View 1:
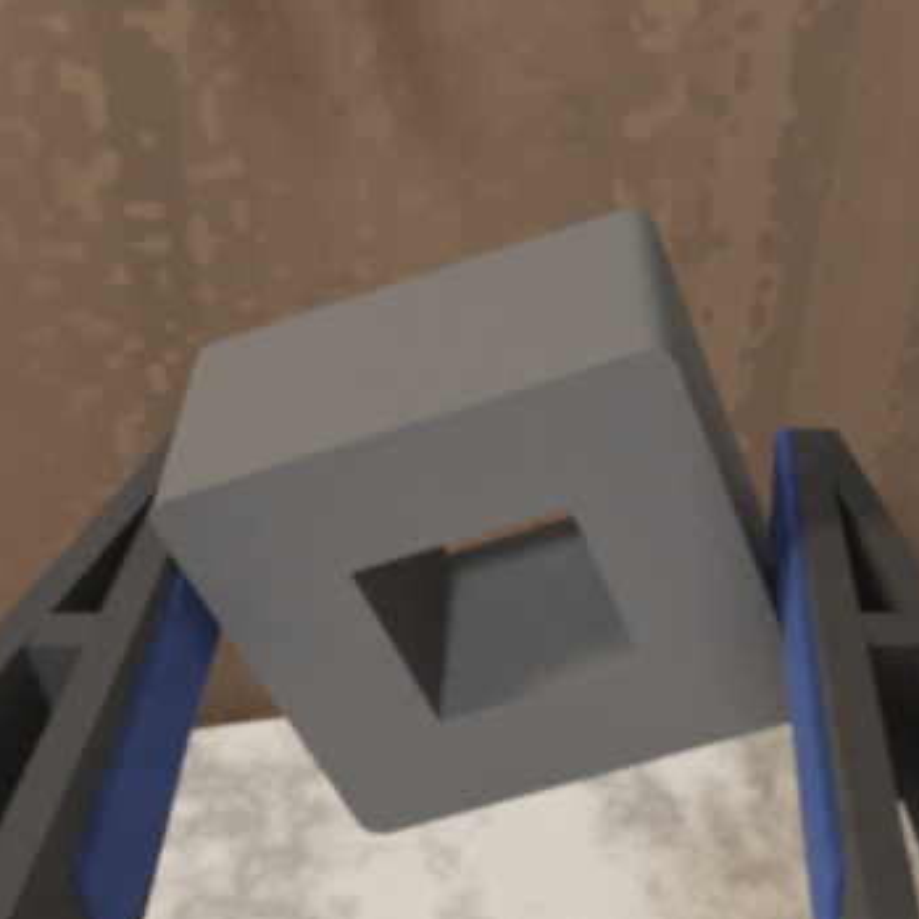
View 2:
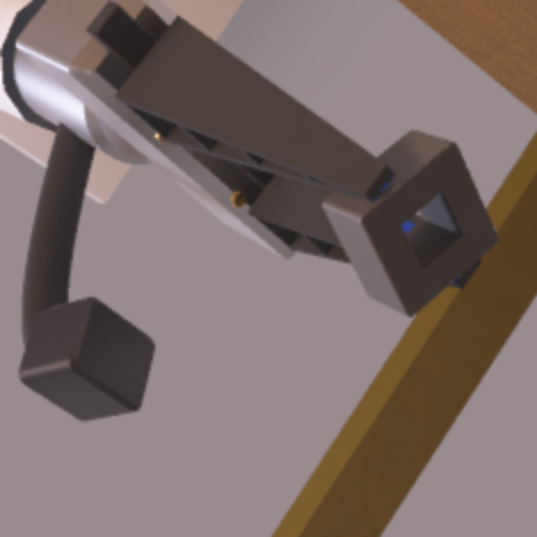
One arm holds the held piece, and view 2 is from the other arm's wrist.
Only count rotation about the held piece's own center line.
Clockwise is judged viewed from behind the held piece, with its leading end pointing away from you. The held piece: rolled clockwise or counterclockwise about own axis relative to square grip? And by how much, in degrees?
19° counterclockwise
